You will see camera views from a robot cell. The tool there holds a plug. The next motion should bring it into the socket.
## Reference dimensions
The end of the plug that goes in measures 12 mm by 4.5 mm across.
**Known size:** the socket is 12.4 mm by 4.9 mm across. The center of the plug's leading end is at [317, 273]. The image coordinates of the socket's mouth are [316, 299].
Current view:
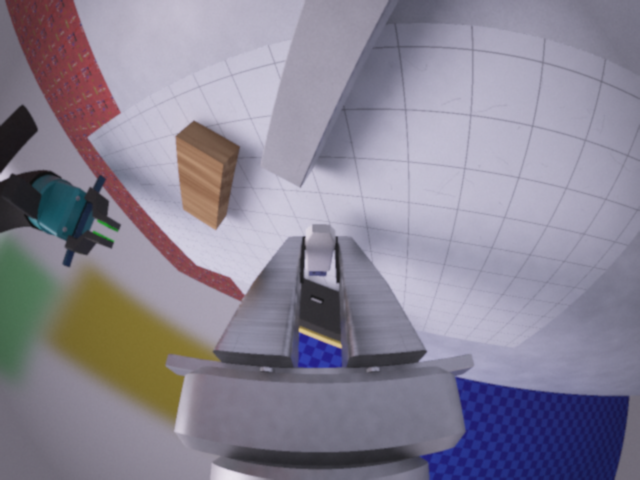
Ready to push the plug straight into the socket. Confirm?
Not yet. Roll the plug 22° clockwise, as seen from its rear end. Shift the plug 1.2 mm right and 1.3 mm away from the camera. Then guide it straight in.

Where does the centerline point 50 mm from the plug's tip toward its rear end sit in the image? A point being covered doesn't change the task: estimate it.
[321, 231]

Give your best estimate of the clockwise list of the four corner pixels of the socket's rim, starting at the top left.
[311, 294], [324, 299], [322, 304], [309, 299]

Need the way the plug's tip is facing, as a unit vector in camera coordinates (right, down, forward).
[-0.04, 0.53, 0.85]

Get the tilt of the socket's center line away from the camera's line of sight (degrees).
19°

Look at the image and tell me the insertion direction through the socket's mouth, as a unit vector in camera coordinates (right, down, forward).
[-0.04, 0.53, 0.85]

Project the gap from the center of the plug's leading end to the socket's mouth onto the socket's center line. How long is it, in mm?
Unclear from this far: roughly 53 to 76 mm. A closer look would help.

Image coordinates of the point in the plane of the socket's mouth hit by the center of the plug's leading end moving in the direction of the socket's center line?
[315, 300]
